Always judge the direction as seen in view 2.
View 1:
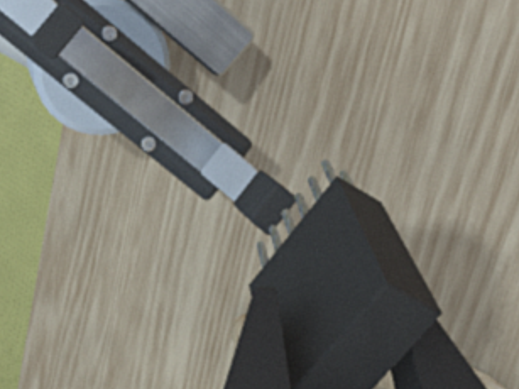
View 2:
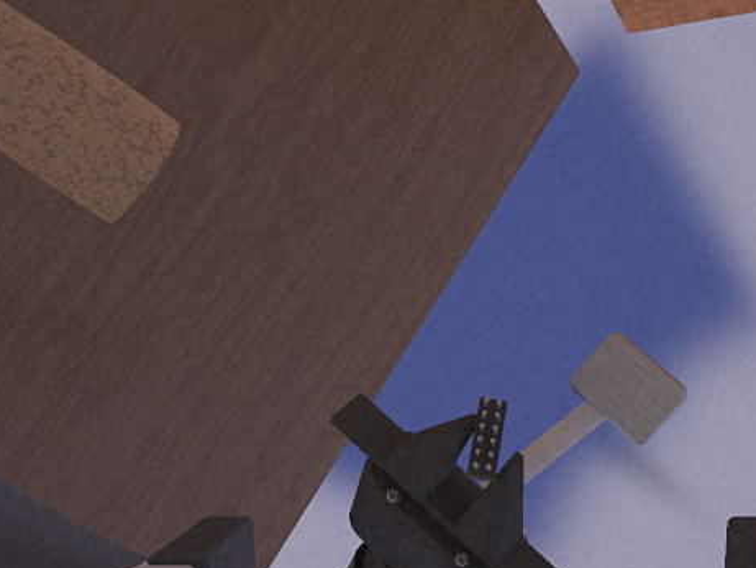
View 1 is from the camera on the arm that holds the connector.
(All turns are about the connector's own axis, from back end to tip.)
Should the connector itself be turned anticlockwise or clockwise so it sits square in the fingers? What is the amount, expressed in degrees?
clockwise, 32 deg
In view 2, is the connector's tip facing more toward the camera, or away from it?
toward
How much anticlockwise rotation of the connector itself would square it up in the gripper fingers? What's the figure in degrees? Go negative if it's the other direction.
-32
